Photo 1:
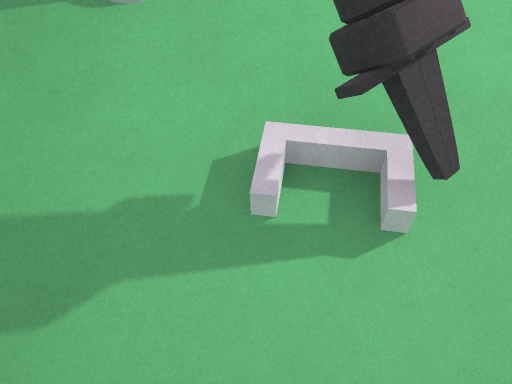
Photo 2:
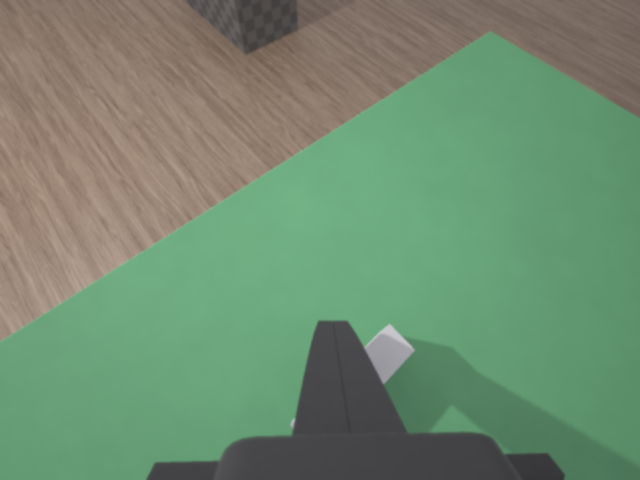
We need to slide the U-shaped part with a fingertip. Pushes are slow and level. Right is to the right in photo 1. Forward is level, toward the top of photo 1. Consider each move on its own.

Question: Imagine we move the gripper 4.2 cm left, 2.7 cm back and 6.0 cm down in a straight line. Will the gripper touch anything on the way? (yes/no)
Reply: yes

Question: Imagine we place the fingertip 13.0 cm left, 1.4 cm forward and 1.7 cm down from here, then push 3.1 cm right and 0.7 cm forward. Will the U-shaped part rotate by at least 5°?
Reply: No

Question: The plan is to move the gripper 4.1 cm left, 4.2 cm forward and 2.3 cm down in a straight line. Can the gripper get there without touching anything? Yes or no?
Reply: No

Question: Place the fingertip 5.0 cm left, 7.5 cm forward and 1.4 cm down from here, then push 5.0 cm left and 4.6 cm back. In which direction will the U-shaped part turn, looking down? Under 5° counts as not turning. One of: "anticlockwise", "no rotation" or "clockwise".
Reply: anticlockwise

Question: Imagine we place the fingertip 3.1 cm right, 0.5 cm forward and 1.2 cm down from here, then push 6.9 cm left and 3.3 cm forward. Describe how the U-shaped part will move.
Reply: It slides, and turns counterclockwise by about 15° (seen from above).

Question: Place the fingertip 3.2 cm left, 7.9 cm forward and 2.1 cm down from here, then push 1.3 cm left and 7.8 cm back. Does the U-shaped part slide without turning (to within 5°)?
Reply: No.

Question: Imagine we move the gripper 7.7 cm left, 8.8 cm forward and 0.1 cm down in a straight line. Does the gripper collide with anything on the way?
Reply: No.

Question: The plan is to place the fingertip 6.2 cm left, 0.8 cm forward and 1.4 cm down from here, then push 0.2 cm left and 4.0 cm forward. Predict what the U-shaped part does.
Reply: It slides along with almost no turn.

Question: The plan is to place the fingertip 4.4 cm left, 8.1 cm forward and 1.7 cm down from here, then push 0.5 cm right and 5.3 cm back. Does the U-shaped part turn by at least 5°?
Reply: Yes

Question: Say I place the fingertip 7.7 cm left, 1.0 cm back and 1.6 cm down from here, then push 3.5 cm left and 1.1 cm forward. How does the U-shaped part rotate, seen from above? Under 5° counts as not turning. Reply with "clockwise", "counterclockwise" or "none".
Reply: clockwise
